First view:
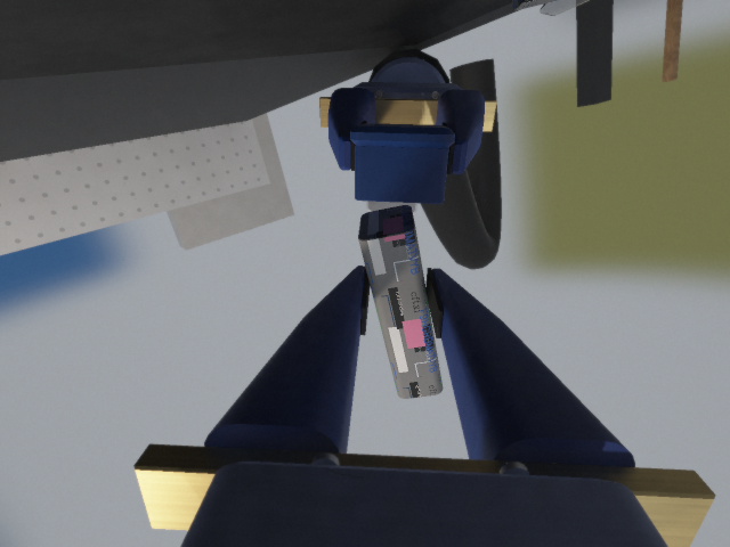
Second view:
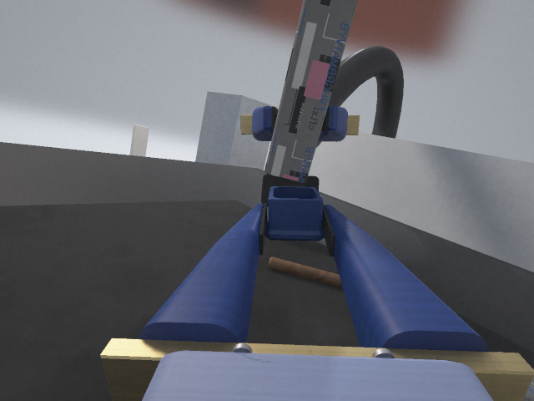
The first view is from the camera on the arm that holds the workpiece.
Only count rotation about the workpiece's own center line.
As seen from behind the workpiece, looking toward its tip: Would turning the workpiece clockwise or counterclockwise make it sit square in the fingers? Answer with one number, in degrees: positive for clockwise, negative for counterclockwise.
-1

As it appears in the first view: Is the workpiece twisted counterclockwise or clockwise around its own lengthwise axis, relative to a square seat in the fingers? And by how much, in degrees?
1 deg counterclockwise

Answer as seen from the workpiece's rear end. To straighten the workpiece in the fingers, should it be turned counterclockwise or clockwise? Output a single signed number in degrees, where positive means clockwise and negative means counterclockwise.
-1
